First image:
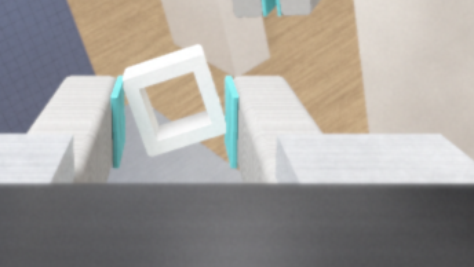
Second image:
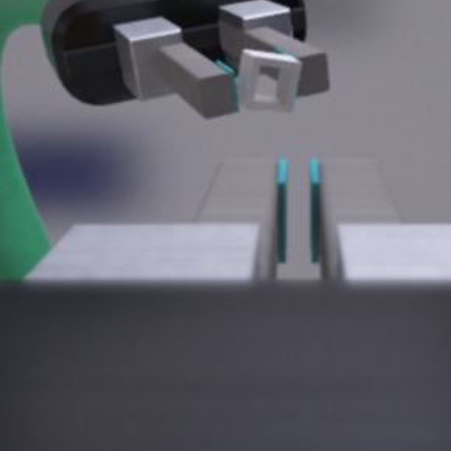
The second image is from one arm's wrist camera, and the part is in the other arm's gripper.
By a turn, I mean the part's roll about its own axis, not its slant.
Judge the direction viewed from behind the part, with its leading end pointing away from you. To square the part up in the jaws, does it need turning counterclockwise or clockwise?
Clockwise

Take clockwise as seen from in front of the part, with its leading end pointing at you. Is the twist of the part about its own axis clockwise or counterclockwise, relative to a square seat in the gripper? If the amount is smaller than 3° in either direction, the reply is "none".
Clockwise

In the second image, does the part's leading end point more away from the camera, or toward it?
Toward

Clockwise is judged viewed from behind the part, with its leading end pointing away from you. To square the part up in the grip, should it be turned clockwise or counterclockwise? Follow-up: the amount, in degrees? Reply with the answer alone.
19° clockwise

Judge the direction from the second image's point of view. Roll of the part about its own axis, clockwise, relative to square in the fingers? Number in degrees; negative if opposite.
19
